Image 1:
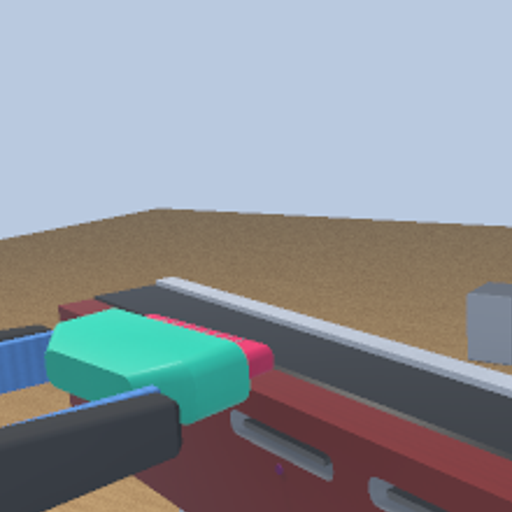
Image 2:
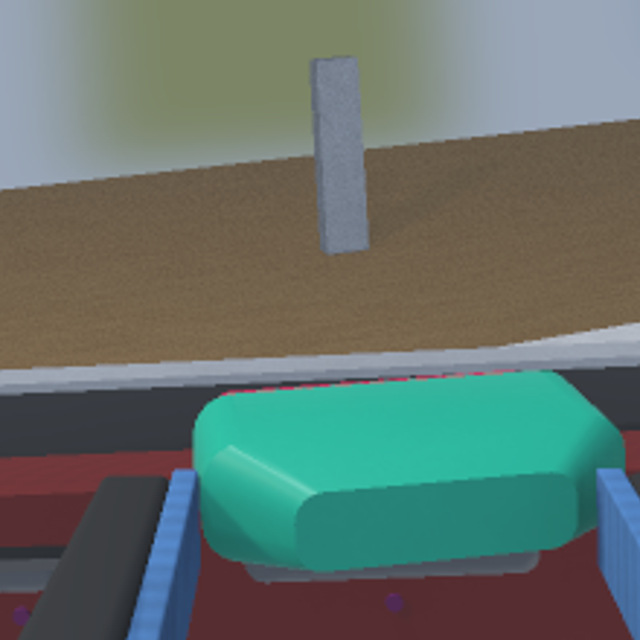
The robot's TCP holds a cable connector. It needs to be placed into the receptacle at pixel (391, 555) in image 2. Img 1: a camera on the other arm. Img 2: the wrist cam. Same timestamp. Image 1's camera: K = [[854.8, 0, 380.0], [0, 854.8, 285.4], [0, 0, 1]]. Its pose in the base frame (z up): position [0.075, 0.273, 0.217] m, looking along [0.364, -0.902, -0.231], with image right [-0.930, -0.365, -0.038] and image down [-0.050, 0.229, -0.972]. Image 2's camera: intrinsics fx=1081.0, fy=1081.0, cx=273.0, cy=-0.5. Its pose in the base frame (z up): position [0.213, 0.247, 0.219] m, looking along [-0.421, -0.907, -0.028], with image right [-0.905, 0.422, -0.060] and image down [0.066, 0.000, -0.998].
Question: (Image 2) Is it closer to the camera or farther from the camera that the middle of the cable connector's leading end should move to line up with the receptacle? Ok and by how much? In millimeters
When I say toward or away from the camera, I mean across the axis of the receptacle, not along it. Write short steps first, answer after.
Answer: Image 2: leading end at (371, 402), receptacle at (391, 555)
Image 1: leading end at (208, 340), receptacle at (278, 443)
Let g be the gap along the axis, d the offset away from image 2's camera, and s the offset to the right in image 2
s ≈ 0.1 mm
In image 2 it looks -14.3 mm out along the axis: 0.49 g + 0.87 d = -14.3
In image 1 it looks 6.0 mm out along the axis: 0.86 g + 0.2 d - 0.46 s = 6.0
Solving: g = 12.5 mm, d = -23.5 mm
=> Farther, 23.5 mm

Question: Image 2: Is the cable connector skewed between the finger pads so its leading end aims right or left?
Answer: Left

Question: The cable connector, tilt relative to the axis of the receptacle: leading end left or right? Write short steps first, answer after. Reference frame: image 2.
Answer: Leading end at (371, 402)
20 mm back along its center line: (423, 494)
If it were straight, that would be at (384, 495)
The difference has a component of 39.6 px right
At about 11.57 px/mm, that's 39.6 / 11.57 = 3.4 mm
Its tail end leans asin(3.4 / 20) = 10° that way, so its leading end points left
=> Left

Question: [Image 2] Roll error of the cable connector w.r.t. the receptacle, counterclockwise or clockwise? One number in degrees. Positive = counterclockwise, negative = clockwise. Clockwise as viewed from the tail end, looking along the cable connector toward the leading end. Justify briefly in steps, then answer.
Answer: Across its leading end, its midline runs from (212, 415) to (524, 390)
Matched to the receptacle, that would run from (212, 421) to (524, 384)
So it's rolled about 2° clockwise
=> -2
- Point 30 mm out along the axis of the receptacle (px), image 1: (132, 495)
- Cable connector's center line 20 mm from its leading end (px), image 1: (111, 373)
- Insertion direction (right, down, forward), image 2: [0.04, -0.03, 1.00]
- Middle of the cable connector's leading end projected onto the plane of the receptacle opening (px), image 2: (366, 360)
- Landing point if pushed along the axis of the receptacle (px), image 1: (265, 326)
